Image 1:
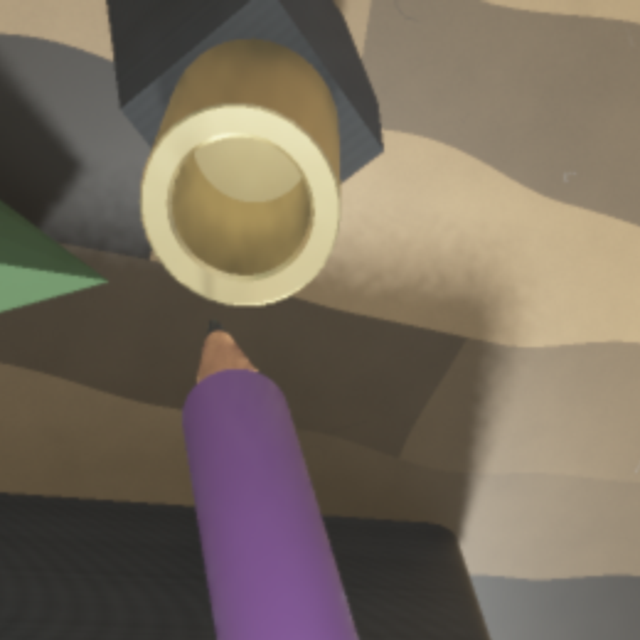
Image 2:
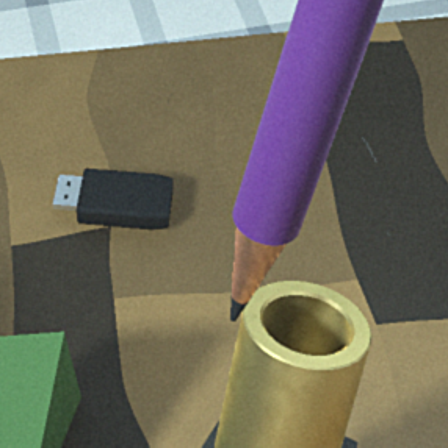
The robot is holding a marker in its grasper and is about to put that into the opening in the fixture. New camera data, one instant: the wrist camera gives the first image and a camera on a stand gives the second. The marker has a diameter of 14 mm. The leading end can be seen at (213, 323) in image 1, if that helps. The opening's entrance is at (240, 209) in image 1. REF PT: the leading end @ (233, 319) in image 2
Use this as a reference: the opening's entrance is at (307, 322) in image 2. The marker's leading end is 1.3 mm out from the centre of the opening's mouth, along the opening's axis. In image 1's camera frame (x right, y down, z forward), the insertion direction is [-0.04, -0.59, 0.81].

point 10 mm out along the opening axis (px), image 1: (237, 232)
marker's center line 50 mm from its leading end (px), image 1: (251, 487)
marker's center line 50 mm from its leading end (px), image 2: (288, 154)
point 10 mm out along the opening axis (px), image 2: (315, 287)
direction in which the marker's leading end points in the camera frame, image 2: [-0.15, 0.77, 0.62]
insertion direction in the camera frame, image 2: [-0.10, 0.86, 0.50]
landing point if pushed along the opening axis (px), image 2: (232, 323)
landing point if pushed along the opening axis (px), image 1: (214, 320)
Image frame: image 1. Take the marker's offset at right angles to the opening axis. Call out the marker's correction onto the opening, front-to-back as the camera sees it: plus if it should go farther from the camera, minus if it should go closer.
-17.2 mm
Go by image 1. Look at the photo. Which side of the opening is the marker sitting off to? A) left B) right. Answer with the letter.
A
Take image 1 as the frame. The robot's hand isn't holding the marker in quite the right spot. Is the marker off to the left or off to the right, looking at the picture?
It's off to the left.
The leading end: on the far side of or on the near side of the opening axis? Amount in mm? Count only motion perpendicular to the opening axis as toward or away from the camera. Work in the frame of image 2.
near side, 6.8 mm
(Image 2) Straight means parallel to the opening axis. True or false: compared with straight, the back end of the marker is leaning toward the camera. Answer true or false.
true
